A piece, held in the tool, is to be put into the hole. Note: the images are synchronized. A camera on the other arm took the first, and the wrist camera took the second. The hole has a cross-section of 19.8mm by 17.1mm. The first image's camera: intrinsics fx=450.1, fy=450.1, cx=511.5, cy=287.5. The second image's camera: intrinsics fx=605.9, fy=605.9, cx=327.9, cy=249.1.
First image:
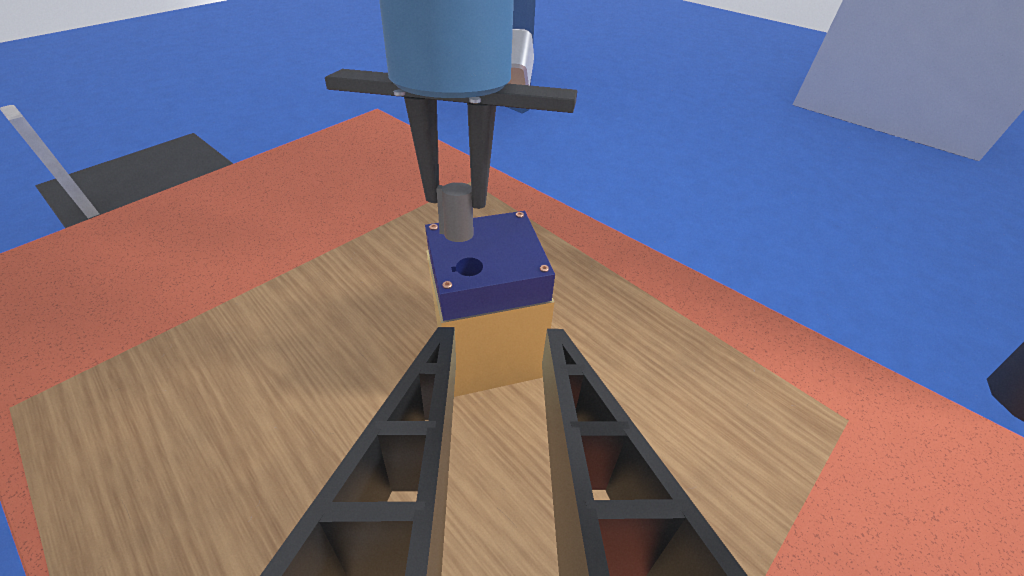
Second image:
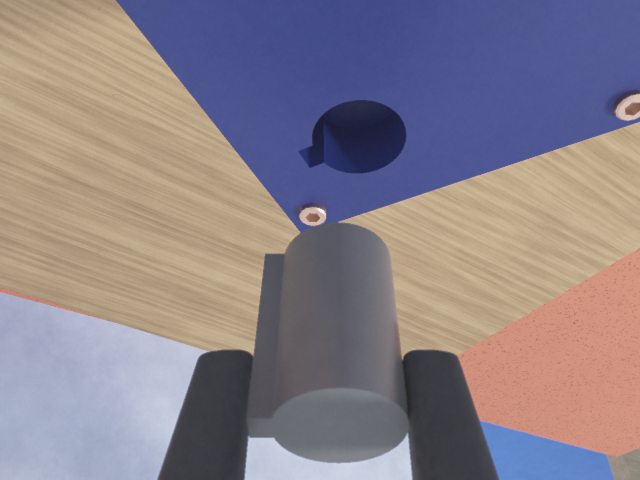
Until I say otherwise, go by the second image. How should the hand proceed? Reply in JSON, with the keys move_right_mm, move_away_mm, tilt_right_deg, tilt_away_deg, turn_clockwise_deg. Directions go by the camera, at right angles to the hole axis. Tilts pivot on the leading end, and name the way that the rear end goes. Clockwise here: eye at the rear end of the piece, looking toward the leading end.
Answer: {"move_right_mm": 4.7, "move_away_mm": -1.9, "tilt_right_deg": 0, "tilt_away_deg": 8, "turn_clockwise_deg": -26}
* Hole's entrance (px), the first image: x=469, y=266
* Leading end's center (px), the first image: x=459, y=234
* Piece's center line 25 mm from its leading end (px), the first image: x=457, y=195
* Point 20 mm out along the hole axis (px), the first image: x=468, y=242
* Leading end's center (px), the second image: x=337, y=263
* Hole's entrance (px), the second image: x=359, y=139
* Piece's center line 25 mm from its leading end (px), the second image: x=339, y=402
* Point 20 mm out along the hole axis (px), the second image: x=364, y=221
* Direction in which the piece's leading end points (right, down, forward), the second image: [0.00, -0.67, 0.74]
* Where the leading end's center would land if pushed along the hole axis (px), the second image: x=333, y=148
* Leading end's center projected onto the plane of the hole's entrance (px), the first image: x=461, y=267
